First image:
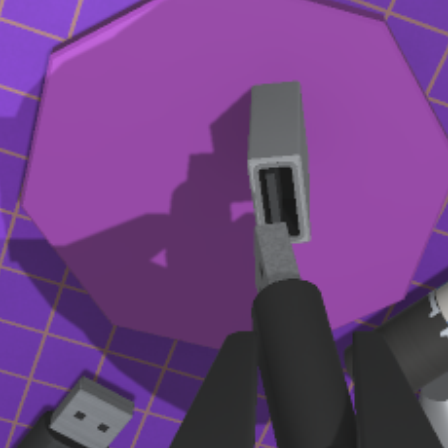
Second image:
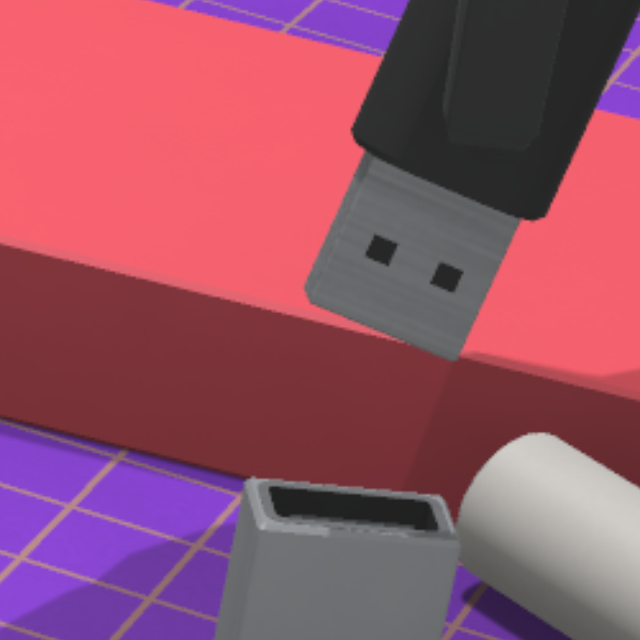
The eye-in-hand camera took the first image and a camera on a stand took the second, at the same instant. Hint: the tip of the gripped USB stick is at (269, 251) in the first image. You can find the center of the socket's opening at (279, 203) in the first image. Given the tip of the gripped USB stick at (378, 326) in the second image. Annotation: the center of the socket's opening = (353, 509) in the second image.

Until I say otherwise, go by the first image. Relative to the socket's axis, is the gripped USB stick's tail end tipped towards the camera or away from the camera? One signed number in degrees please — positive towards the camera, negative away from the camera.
-14
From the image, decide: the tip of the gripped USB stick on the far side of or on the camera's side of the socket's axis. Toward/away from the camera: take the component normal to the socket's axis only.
camera's side
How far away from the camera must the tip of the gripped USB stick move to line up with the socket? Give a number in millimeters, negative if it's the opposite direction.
1.1
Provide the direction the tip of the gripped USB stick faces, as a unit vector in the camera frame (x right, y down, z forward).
[-0.20, -0.73, 0.65]
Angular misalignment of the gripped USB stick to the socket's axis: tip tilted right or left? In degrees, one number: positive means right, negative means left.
-12
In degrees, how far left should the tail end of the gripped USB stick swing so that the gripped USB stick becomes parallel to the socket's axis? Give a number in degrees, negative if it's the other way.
12
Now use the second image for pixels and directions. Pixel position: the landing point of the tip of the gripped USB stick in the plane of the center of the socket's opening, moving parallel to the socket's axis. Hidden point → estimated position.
(340, 514)
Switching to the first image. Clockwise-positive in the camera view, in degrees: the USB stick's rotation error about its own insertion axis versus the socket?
6°
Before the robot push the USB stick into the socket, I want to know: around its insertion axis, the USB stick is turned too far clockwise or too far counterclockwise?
Too far clockwise
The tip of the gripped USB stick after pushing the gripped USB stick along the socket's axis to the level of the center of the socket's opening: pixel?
(271, 196)
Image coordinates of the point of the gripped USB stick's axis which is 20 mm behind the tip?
(297, 359)
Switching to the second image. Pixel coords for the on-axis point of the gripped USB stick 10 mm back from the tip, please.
(434, 204)
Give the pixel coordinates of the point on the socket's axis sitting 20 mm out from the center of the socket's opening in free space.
(403, 268)
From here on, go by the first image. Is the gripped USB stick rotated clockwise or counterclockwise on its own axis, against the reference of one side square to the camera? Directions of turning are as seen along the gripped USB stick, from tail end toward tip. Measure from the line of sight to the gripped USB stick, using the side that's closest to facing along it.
clockwise
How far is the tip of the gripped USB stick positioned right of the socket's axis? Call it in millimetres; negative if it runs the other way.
-1.3
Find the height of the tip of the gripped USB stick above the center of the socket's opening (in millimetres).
15.7
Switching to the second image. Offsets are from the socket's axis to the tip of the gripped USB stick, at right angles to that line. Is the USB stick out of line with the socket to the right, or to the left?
left
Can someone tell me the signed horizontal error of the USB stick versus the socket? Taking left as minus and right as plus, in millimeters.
-0.9 mm
